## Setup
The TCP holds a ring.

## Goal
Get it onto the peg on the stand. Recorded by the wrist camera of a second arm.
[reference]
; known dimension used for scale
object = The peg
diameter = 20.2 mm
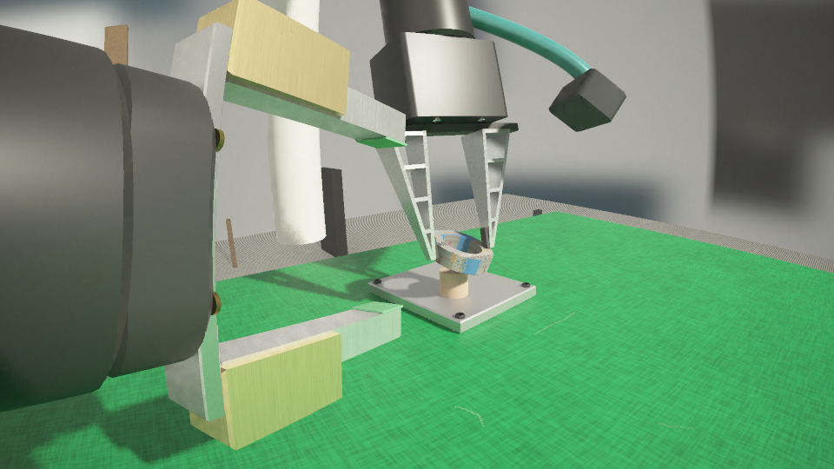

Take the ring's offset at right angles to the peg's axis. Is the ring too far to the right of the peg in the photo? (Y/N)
Y
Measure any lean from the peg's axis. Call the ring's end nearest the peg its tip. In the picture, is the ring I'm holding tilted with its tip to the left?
Yes
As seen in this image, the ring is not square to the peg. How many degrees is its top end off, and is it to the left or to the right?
18.9 degrees, to the right
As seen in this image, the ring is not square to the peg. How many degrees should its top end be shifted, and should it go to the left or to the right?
18.9 degrees, to the left
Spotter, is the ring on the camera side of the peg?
Yes
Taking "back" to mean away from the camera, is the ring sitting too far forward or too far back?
too far forward
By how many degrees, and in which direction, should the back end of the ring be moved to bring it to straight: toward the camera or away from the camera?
5.7°, away from the camera
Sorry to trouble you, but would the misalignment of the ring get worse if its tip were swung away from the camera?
Yes
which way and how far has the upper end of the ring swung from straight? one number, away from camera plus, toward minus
-5.7°
